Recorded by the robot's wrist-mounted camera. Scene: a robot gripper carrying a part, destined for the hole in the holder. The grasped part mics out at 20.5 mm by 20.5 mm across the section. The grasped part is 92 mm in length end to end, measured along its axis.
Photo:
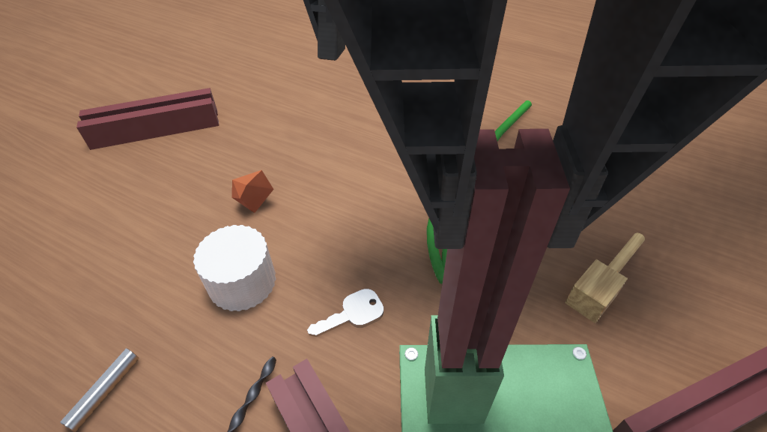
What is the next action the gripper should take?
It's lined up and straight, so push it straight in.
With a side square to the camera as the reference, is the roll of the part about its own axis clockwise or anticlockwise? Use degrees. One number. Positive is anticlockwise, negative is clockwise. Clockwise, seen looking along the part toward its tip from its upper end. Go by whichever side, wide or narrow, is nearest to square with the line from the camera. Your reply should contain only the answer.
19.4
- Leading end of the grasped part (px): (467, 341)
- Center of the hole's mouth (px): (466, 344)
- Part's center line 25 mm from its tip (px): (476, 306)
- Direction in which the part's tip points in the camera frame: [0.02, 0.67, 0.75]
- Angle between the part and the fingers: 0.0°
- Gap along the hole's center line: 2 mm
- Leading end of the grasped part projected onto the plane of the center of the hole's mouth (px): (466, 343)
